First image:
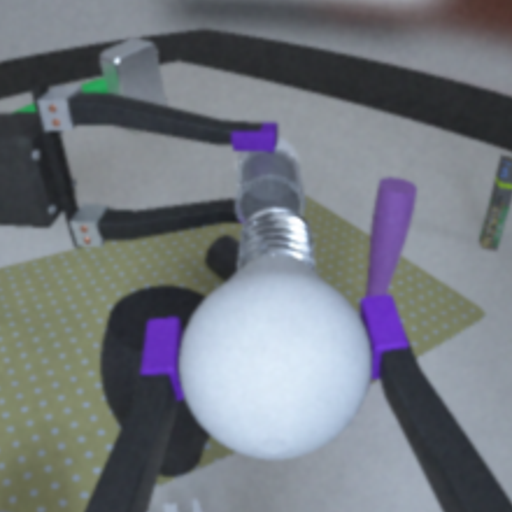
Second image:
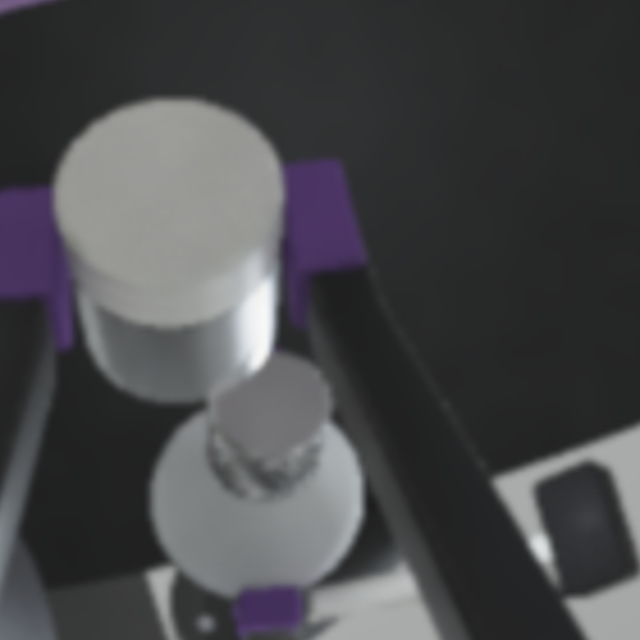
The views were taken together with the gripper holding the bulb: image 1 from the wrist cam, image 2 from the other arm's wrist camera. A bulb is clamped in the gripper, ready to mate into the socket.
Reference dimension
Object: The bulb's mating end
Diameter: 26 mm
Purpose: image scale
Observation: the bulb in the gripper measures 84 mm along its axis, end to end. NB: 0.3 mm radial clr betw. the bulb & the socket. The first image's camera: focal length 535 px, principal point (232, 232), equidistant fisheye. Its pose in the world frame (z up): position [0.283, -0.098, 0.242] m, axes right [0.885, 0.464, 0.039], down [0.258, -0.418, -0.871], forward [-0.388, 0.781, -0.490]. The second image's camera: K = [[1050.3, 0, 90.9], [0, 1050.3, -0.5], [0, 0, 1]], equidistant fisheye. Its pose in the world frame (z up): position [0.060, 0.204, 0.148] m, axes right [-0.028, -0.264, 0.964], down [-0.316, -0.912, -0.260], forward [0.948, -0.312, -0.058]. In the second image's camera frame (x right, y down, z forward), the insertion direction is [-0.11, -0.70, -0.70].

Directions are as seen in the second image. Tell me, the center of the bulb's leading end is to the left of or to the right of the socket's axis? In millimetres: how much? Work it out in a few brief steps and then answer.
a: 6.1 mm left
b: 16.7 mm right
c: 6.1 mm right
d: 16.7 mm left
Leading end at (270, 402), socket at (179, 319)
Gap along the axis ≈ 44.7 mm
Pushed straight in, it lands at (279, 299)
Its miss has a component of 99.3 px to the right
Scale that way ≈ 5.94 px/mm
Offset = 99.3 / 5.94 = 16.7 mm
Final answer: b
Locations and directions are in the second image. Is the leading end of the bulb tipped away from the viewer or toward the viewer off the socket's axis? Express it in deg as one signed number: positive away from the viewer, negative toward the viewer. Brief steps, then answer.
Leading end at (270, 402)
50 mm back along its center line: (258, 486)
If it were straight, that would be at (263, 478)
The difference has a component of 8.0 px toward the viewer
At about 3.75 px/mm, that's 8.0 / 3.75 = 2.1 mm
Its rear end leans asin(2.1 / 50) = 2° that way, so its leading end points away from the viewer
Final answer: 2
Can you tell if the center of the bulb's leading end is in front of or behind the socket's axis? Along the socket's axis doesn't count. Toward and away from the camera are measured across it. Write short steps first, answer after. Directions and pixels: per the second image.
The second image: leading end at (270, 402), socket at (179, 319)
The first image: leading end at (276, 235), socket at (270, 206)
Let g be the gap along the axis, d the offset away from the second image's camera, and s the offset to the right in the second image
s ≈ 16.7 mm
In the second image it looks 19.2 mm out along the axis: 0.46 g - 0.88 d + 0.09 s = 19.2
In the first image it looks 1.8 mm across the axis (right is positive): 1.0 d - 0.09 s = 1.8
Solving: g = 44.8 mm, d = 3.3 mm
Final answer: Behind
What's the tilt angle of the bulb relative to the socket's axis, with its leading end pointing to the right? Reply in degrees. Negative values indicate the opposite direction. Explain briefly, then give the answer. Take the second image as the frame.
Leading end at (270, 402)
50 mm back along its center line: (258, 486)
If it were straight, that would be at (263, 478)
The difference has a component of 4.3 px to the left
At about 4.07 px/mm, that's 4.3 / 4.07 = 1.1 mm
Its rear end leans asin(1.1 / 50) = 1° that way, so its leading end points to the right
Final answer: 1
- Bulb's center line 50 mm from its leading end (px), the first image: (275, 343)
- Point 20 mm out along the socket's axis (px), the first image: (271, 233)
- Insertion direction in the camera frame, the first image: [0.03, -0.59, 0.81]
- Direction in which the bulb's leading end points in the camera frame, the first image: [0.07, -0.61, 0.79]
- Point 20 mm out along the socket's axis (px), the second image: (184, 368)
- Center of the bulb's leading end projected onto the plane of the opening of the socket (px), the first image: (272, 172)
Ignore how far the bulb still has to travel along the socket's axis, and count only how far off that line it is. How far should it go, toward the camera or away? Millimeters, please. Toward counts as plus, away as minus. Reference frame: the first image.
-16.9 mm
